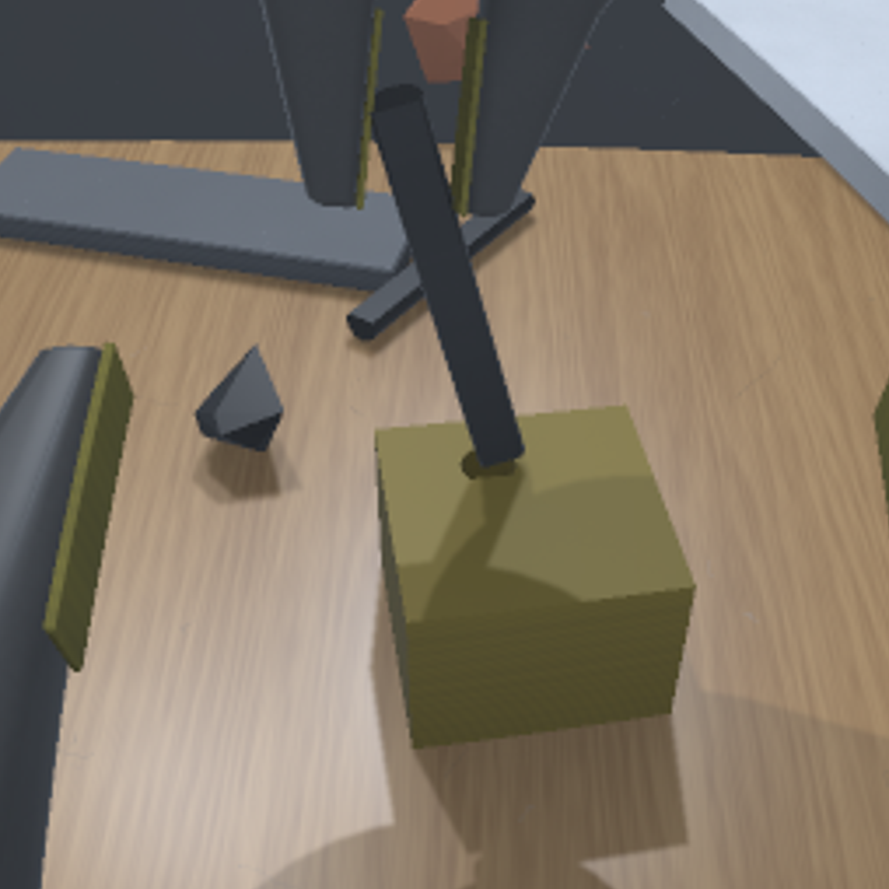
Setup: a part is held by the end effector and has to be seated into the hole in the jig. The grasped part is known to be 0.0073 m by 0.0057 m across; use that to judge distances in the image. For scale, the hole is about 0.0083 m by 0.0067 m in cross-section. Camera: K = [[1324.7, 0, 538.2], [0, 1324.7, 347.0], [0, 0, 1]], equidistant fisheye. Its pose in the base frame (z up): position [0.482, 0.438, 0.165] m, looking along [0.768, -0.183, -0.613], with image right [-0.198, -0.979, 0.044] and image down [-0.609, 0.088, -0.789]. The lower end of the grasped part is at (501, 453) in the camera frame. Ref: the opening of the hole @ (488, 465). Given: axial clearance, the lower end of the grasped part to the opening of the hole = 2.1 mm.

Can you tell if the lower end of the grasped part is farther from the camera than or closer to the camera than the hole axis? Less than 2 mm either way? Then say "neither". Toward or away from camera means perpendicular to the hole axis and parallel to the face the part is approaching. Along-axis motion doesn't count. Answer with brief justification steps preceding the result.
Tip at (501, 453), hole at (488, 465)
Gap along the axis ≈ 2.1 mm
Pushed straight in, it lands at (500, 463)
Its miss has a component of 2.0 px farther from the camera
Scale that way ≈ 4.55 px/mm
Offset = 2.0 / 4.55 = 0.4 mm
Final answer: neither
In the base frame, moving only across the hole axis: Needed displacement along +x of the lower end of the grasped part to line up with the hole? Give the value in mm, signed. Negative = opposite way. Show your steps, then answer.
Move right ≈ -1.8 mm, along [-0.19, -0.98, 0.00]
Move farther from the camera ≈ -0.4 mm, along [0.98, -0.19, 0.00]
x: -1.8 × -0.19 + -0.4 × 0.98 = 0.0 mm
Final answer: 0.0
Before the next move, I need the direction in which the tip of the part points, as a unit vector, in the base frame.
[-0.01, -0.24, -0.97]
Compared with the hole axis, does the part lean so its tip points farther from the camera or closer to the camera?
farther
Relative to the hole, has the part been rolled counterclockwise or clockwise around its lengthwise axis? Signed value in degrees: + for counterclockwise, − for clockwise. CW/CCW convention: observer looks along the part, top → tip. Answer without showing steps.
0
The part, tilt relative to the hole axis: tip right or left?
right
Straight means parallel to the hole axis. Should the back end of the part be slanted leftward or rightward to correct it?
It should be slanted rightward.
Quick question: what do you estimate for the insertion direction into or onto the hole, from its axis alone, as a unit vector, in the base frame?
[0.00, 0.00, -1.00]
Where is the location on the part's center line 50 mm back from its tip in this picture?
(416, 174)
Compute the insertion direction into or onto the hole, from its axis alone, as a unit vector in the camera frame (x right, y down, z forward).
[-0.04, 0.79, 0.61]
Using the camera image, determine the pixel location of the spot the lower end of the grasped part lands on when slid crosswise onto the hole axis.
(488, 454)
